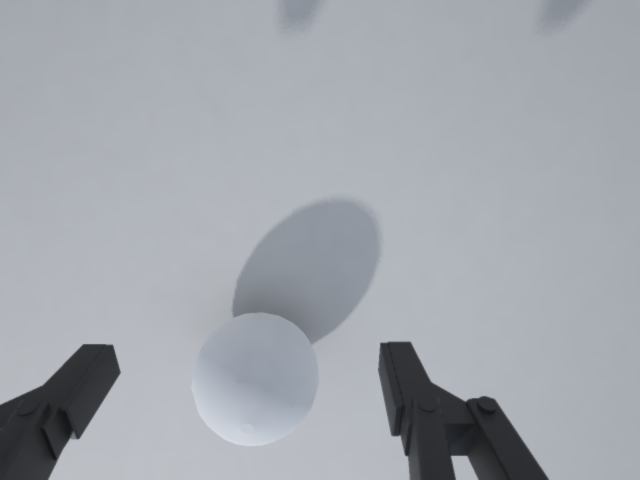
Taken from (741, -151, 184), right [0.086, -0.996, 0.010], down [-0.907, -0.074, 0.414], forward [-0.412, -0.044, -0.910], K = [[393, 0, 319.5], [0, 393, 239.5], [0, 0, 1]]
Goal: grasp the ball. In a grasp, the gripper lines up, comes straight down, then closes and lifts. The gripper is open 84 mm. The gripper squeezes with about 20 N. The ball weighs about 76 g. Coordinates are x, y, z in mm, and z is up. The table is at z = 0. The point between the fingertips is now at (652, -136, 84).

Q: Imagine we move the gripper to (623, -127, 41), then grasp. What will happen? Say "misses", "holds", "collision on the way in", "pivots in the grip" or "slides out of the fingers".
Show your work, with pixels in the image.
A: Open fingertips: (148, 341) and (335, 339)
Their height above the table: 41 mm
Way in: clear.
The fingers overlap it by 10 mm from their tips.
They meet a corner or a slope.
That's too steep for friction to hold.
Answer: slides out of the fingers
